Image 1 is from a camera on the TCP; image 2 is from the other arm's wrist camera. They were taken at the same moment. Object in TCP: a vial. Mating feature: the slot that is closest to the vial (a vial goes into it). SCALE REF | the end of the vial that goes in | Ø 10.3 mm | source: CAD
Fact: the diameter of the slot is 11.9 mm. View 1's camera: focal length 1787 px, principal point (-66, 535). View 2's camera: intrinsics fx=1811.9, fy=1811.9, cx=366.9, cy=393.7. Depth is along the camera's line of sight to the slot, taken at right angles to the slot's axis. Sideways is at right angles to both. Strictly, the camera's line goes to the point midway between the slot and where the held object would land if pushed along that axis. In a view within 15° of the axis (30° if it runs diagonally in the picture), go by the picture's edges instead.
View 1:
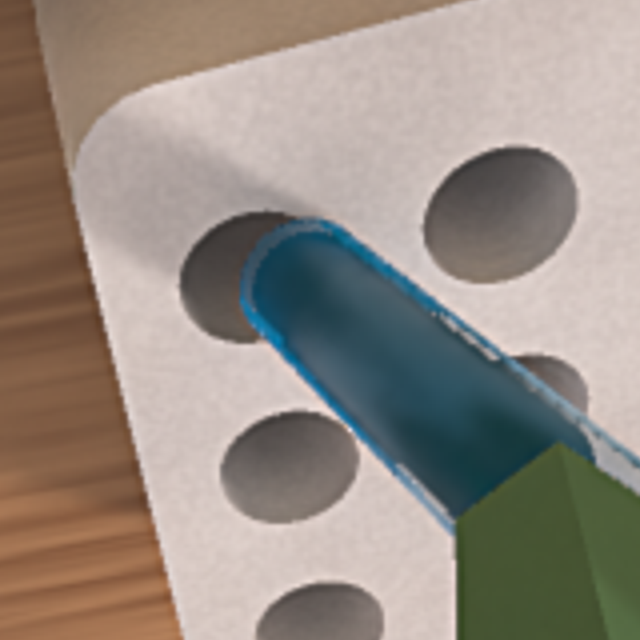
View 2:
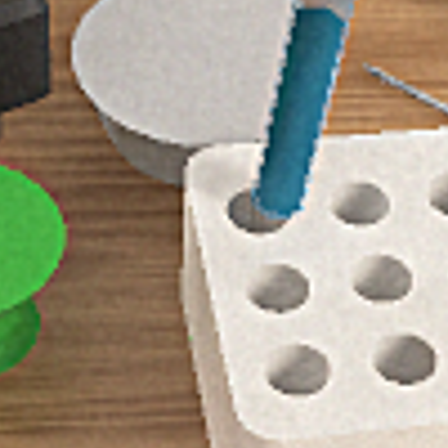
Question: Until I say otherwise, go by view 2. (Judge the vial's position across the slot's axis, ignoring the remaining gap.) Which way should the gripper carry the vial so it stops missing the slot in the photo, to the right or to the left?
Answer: It should carry it to the left.
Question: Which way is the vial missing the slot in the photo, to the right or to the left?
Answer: It's missing it to the right.
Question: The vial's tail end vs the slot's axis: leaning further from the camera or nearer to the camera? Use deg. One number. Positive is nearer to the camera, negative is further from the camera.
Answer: -12
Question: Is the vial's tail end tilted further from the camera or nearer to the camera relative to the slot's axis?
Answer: further
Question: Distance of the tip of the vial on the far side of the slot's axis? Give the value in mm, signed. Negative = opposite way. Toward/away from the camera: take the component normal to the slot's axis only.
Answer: 0.6
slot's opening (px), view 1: (254, 279)
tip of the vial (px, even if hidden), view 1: (299, 278)
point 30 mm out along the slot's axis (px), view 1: (336, 509)
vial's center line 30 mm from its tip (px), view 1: (457, 422)
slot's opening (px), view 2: (258, 211)
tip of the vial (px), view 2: (276, 205)
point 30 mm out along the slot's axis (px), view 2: (267, 90)
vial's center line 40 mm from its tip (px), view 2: (320, 16)
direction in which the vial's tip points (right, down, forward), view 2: [-0.22, 0.75, 0.62]
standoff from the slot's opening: 1.3 mm
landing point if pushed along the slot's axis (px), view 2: (276, 210)
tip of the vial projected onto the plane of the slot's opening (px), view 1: (296, 270)
